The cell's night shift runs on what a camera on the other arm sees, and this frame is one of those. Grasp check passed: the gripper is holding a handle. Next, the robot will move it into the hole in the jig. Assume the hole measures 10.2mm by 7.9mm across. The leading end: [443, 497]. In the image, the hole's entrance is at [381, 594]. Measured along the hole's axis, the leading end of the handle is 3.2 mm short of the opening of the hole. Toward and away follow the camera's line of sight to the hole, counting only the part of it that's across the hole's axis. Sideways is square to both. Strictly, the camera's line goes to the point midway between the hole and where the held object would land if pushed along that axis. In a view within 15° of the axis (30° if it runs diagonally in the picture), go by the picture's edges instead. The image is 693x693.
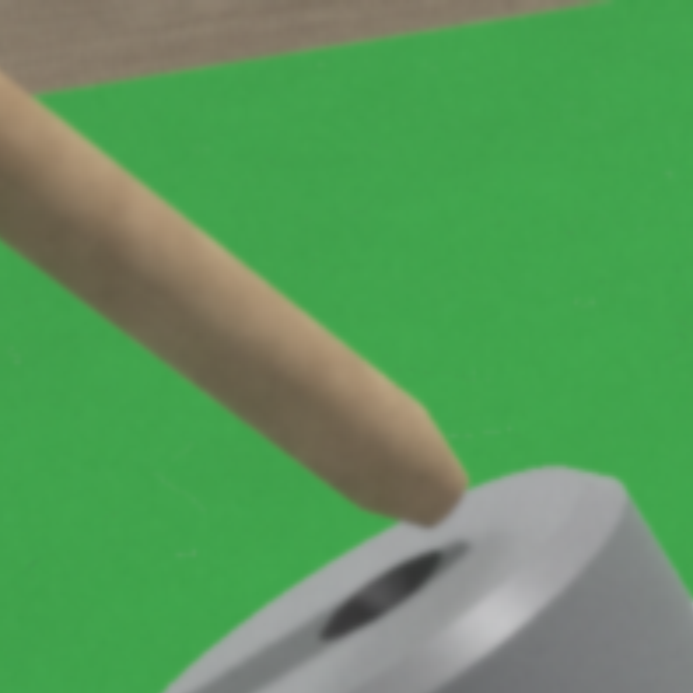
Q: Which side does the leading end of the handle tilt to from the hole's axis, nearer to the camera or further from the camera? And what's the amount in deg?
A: further, 10°
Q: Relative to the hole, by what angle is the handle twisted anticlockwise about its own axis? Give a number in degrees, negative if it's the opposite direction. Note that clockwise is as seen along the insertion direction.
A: 20
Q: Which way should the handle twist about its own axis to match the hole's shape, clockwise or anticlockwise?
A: clockwise
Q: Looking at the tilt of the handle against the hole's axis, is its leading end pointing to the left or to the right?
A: right
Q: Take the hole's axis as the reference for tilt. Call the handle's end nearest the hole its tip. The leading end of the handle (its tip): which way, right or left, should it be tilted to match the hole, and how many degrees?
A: Left, 19°
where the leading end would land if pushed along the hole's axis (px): [472, 542]
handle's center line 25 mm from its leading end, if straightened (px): [190, 112]
